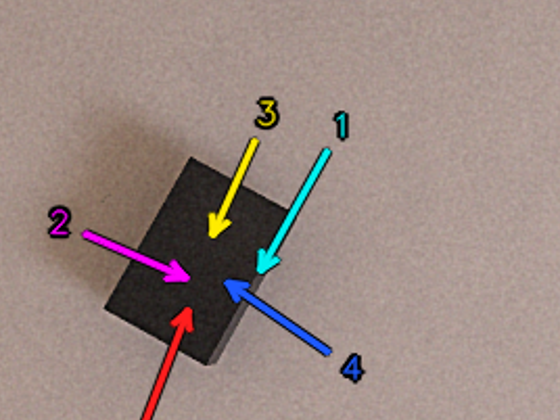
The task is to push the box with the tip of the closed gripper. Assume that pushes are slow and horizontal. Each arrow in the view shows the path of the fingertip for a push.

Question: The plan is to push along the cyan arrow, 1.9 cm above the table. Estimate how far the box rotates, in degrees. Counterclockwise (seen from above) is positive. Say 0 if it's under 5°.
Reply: -28
